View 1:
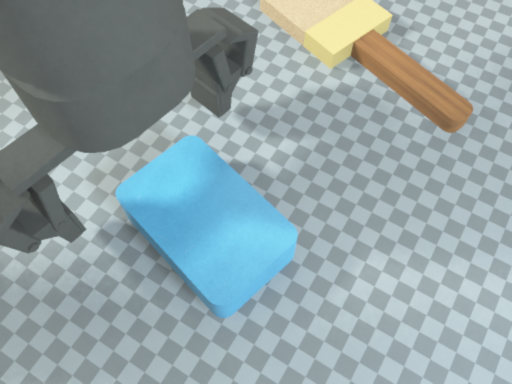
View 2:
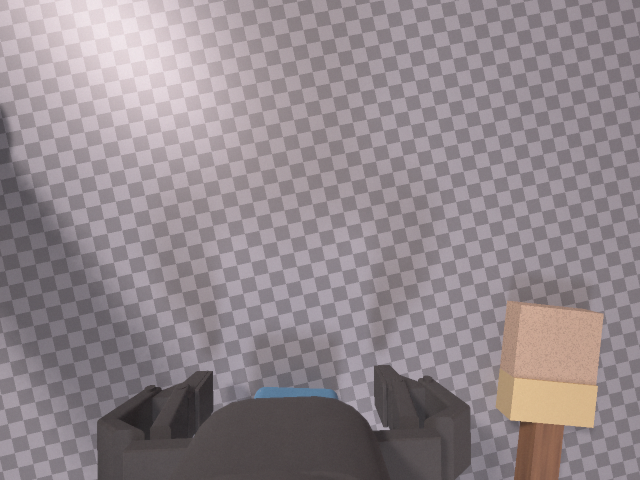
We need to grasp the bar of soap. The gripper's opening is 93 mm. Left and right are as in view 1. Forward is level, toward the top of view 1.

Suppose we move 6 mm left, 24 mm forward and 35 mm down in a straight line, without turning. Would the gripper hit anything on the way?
Yes
